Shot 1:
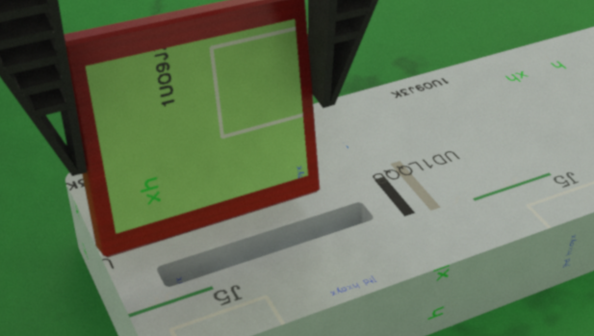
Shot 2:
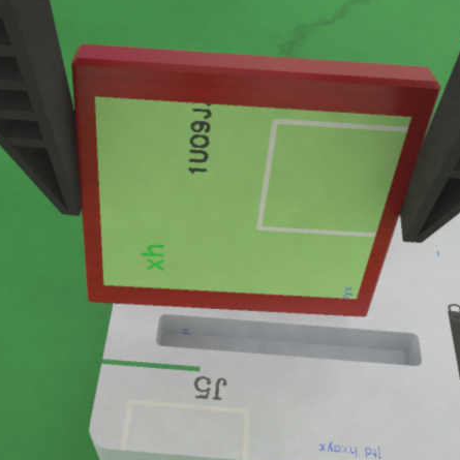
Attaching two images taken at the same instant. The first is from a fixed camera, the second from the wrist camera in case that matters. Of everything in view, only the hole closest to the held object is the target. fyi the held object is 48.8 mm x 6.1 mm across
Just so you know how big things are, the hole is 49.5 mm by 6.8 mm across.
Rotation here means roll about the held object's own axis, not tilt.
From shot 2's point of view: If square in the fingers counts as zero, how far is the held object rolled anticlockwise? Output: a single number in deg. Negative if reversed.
4.7

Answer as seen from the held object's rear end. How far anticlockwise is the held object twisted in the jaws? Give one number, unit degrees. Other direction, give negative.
4.7

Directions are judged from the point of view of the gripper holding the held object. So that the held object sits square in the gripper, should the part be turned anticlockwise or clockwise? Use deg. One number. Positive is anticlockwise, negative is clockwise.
-4.7

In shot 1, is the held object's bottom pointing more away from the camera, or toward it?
away
